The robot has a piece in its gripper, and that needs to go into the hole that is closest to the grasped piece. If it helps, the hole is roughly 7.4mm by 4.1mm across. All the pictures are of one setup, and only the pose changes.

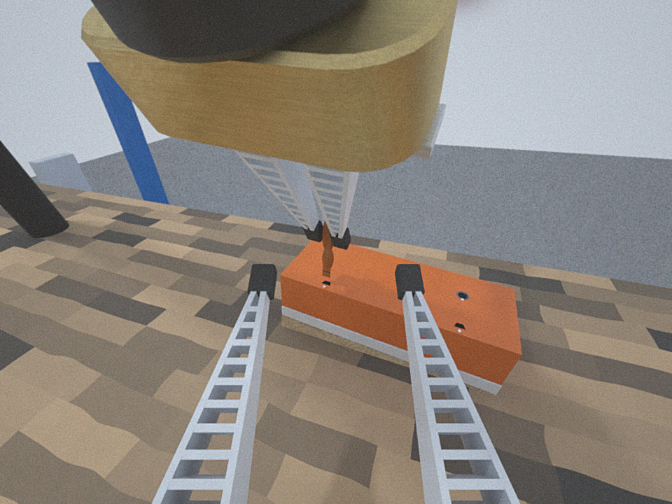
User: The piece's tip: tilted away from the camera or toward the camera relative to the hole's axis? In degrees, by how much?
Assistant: 0 degrees
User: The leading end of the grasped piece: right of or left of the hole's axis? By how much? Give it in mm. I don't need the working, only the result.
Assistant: 0 mm
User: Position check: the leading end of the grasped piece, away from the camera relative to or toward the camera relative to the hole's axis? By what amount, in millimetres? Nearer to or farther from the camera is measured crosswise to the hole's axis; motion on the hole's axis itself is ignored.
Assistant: 0 mm

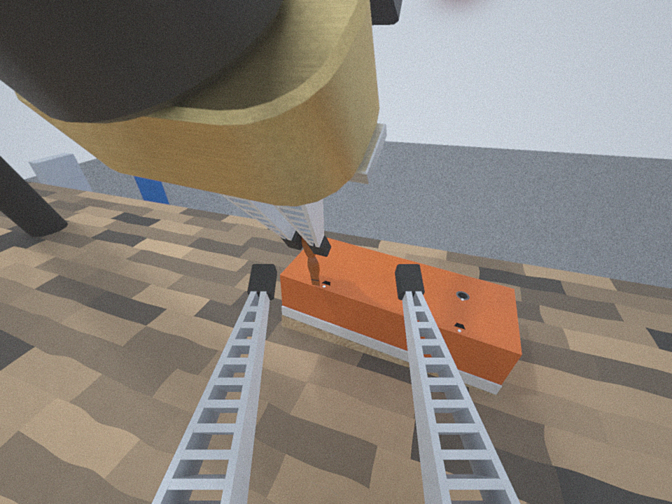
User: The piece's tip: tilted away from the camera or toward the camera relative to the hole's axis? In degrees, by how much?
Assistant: toward, 4 degrees
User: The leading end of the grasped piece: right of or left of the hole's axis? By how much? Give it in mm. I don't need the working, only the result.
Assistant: left, 7 mm
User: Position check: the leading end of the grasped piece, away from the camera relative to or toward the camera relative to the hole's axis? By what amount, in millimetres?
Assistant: toward, 5 mm

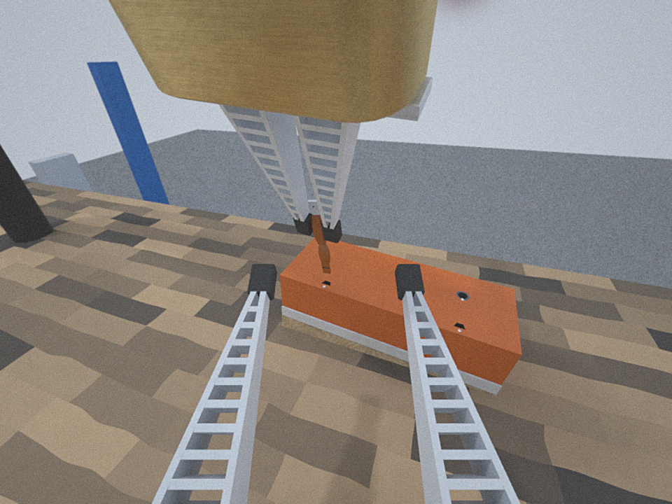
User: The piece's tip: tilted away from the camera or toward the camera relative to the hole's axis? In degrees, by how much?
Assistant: toward, 5 degrees
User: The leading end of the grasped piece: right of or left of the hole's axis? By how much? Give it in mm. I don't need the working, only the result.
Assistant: 0 mm
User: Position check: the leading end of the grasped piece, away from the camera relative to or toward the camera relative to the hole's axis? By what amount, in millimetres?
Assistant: away, 1 mm

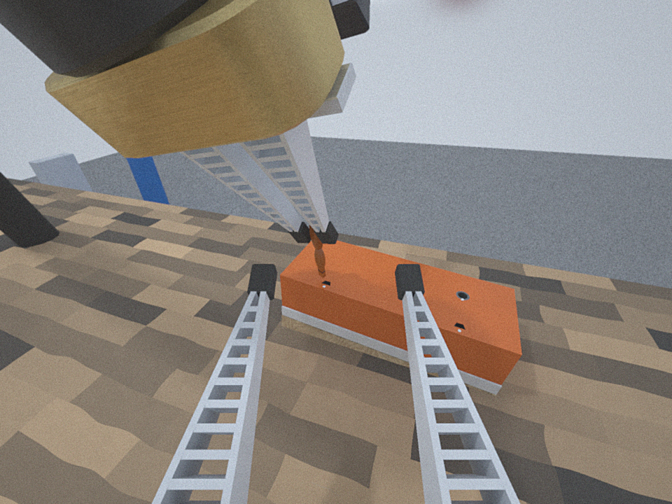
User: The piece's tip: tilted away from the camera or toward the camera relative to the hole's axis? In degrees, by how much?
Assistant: toward, 4 degrees
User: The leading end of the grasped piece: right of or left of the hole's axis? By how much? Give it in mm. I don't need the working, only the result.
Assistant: left, 3 mm
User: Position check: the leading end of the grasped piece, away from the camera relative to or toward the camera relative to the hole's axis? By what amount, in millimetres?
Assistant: away, 3 mm

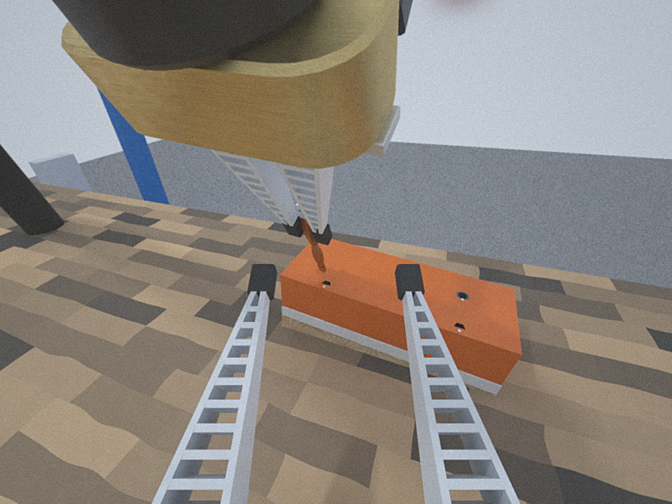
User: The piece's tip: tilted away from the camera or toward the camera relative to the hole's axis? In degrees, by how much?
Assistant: toward, 2 degrees
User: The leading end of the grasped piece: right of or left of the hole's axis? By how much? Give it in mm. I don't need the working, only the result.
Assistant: left, 3 mm
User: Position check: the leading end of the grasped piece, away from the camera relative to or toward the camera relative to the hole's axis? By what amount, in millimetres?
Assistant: away, 7 mm

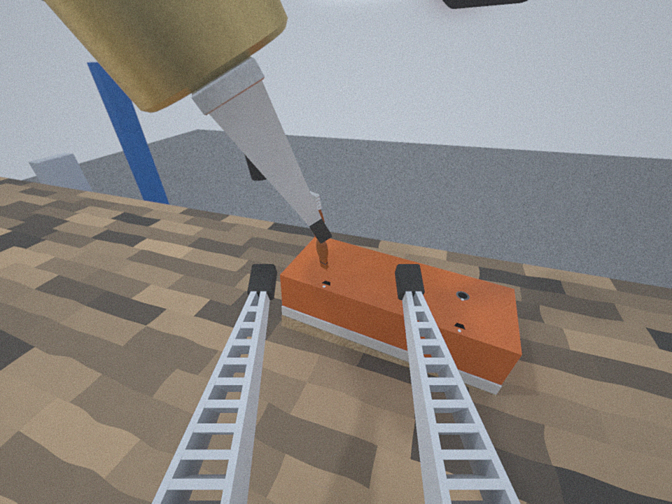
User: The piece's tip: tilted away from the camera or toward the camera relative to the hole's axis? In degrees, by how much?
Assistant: toward, 1 degree
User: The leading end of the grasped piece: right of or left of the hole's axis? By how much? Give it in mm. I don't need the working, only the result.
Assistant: left, 2 mm
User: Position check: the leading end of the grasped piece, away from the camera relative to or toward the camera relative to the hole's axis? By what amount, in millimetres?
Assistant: toward, 4 mm

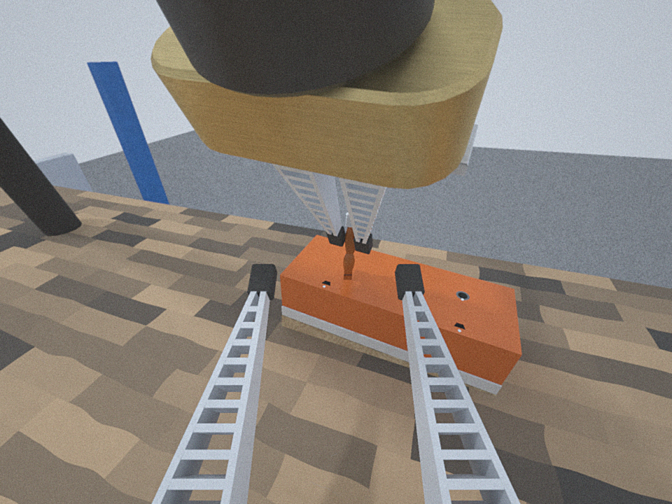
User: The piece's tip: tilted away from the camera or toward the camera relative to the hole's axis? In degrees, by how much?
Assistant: 0 degrees
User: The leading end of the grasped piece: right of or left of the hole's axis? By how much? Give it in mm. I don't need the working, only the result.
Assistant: right, 16 mm
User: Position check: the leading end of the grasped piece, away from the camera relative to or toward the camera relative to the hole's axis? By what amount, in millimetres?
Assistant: away, 7 mm

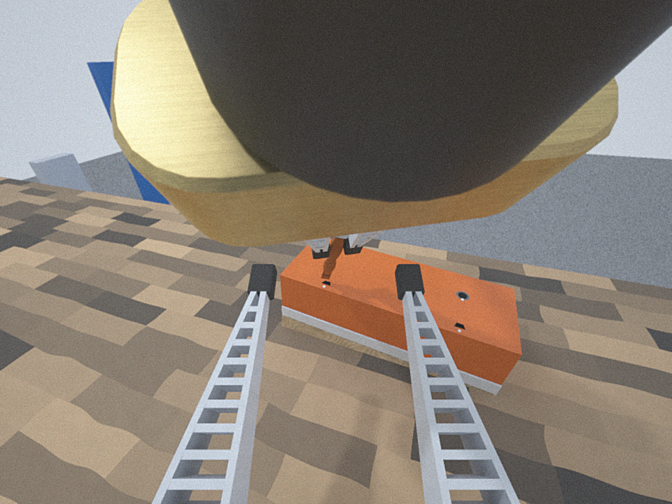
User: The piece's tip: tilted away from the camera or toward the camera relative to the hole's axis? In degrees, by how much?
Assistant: away, 16 degrees
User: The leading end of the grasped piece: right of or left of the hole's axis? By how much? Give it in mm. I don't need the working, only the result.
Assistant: left, 1 mm
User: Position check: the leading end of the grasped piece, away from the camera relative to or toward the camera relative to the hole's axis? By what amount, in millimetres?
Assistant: toward, 2 mm
